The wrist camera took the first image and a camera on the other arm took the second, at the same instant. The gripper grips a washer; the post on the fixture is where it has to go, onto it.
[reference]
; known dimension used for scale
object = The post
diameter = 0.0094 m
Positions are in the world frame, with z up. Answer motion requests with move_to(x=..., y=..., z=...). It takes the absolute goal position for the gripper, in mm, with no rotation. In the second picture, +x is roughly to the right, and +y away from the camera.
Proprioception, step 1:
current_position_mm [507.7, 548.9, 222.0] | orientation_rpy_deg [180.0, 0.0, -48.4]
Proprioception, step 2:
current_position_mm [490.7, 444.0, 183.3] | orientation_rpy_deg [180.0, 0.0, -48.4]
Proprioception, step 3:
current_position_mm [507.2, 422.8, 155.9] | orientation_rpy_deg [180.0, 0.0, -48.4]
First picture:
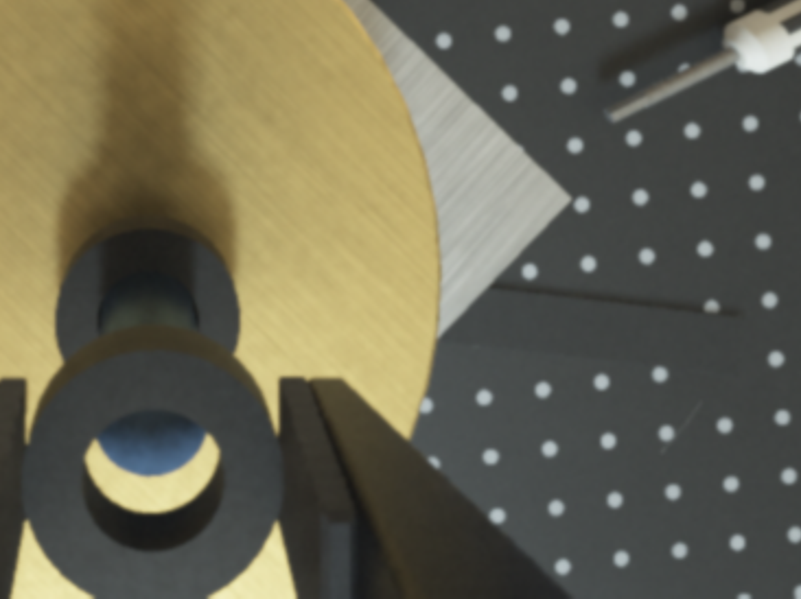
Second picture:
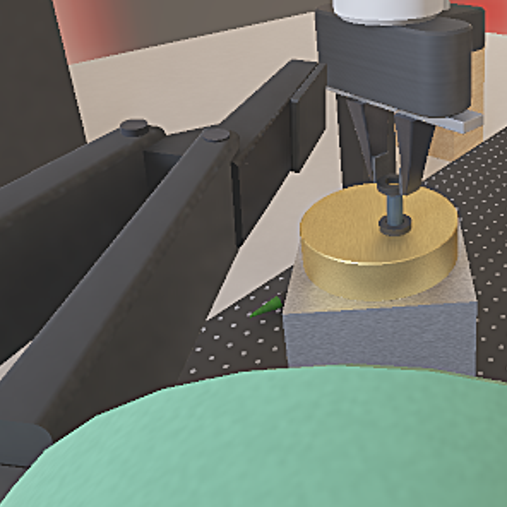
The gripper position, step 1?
[507.7, 548.9, 222.0]

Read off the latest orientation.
[180.0, 0.0, -48.4]

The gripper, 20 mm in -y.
move_to(x=507.2, y=402.8, z=155.9)
